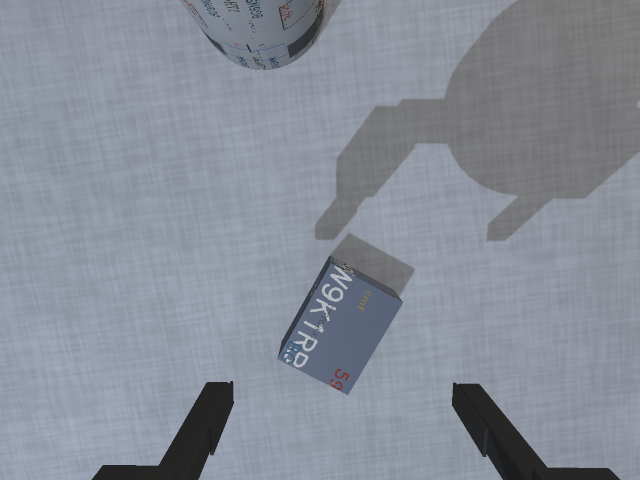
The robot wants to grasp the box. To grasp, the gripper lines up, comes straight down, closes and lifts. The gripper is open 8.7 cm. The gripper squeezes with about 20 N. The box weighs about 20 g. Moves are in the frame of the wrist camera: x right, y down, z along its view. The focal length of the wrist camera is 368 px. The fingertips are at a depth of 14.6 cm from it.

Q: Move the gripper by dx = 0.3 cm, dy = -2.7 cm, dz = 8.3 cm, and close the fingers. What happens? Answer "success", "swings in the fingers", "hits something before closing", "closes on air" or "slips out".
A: success

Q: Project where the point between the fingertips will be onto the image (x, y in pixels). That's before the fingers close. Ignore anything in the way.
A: [339, 294]

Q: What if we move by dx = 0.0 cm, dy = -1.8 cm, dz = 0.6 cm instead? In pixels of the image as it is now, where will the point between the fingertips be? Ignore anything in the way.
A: [342, 344]

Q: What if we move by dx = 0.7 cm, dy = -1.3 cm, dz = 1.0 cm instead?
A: [359, 352]

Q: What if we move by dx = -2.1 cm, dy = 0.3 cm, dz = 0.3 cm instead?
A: [291, 397]

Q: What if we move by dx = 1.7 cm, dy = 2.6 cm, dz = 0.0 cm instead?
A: [386, 459]

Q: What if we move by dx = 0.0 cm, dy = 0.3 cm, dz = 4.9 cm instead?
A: [337, 359]

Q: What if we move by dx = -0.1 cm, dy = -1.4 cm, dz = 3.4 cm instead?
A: [337, 336]

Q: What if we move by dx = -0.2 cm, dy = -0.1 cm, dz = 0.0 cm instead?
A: [338, 390]
